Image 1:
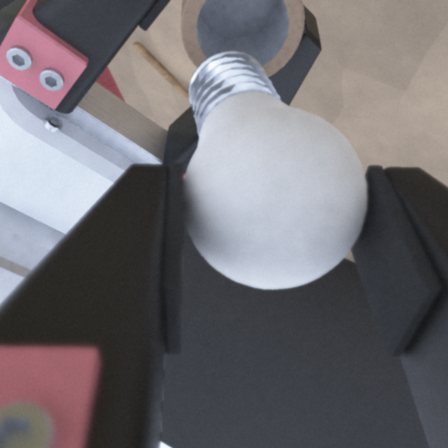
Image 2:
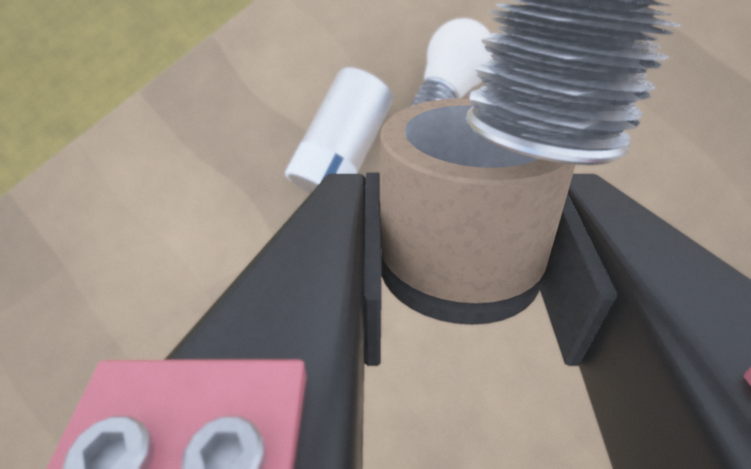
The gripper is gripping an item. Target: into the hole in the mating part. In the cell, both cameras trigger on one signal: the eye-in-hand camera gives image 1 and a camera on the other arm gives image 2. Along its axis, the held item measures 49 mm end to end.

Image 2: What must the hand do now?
Swing the item's rear end 5° to the left and 7° toward the viewer, pivoting on its leading end. Shift the item 7.2 mm to the left and 8.0 mm away from the viewer. Then push it straight in.
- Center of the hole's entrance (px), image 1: (242, 29)
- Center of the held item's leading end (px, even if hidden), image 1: (226, 87)
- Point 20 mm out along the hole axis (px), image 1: (250, 78)
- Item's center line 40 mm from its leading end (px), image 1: (280, 220)
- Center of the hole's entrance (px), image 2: (477, 132)
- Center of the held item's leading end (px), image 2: (541, 135)
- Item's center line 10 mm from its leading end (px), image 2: (574, 33)
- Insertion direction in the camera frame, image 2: [0.00, 0.80, 0.60]
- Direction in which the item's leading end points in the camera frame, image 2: [-0.12, 0.85, 0.51]
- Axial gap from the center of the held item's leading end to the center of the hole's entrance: 4.1 mm
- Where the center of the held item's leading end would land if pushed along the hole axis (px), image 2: (534, 170)
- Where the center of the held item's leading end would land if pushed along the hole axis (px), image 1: (225, 77)
